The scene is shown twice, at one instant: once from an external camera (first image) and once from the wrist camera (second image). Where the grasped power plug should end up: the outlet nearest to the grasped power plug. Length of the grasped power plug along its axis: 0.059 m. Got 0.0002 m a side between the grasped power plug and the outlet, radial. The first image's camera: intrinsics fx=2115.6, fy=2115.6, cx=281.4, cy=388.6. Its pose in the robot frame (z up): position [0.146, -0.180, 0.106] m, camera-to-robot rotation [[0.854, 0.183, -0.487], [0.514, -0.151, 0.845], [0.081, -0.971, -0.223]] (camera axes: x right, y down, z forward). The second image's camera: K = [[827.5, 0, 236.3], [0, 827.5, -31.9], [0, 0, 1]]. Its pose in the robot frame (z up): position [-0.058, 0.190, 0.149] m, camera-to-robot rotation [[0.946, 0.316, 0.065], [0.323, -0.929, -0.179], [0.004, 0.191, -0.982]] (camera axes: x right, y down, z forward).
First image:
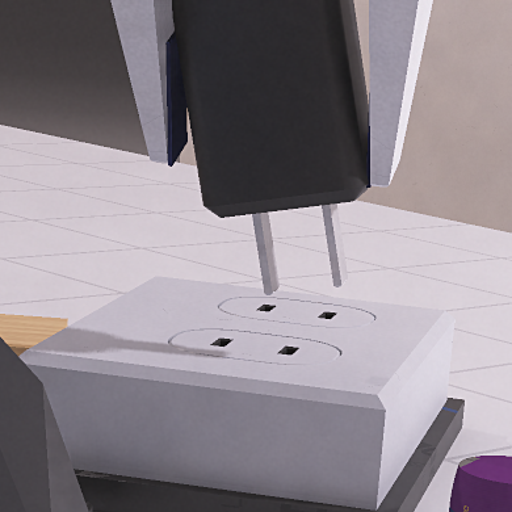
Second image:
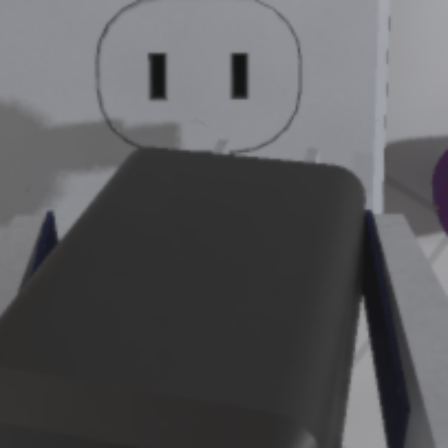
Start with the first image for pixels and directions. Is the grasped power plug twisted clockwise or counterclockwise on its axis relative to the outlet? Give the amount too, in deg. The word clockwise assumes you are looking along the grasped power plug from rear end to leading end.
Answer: 0.0°
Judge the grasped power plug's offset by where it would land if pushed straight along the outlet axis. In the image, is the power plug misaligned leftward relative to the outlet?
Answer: No
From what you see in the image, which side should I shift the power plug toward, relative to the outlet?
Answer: The left
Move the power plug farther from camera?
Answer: Yes
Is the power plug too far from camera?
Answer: No
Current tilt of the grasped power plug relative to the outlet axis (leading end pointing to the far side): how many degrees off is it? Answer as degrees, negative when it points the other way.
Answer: -0.5
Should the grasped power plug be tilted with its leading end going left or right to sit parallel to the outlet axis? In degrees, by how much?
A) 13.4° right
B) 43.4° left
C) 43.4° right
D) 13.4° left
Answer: D
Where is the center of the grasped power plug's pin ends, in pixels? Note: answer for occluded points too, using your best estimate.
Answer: [306, 288]
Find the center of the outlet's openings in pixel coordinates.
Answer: [255, 346]
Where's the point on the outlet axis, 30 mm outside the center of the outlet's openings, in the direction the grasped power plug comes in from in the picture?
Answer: [268, 185]
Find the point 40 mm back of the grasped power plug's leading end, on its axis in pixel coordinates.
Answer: [272, 65]
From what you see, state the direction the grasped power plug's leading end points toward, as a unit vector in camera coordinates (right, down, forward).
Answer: [0.15, 0.97, 0.21]
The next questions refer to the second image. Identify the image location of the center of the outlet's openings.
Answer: [198, 76]
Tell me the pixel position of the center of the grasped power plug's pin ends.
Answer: [268, 163]
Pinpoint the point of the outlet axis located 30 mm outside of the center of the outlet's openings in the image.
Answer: [188, 156]
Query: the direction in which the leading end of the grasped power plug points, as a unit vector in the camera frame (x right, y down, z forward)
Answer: [0.22, -0.22, 0.95]
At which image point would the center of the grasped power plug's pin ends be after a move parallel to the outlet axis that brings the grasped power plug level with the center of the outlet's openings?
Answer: [265, 127]
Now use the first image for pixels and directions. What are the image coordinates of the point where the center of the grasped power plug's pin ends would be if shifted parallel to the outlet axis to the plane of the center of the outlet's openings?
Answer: [300, 361]
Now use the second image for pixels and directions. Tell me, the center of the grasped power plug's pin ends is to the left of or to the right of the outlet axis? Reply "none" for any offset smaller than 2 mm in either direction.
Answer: right
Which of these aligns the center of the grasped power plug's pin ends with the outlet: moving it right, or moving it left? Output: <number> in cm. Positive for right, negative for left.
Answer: -1.0
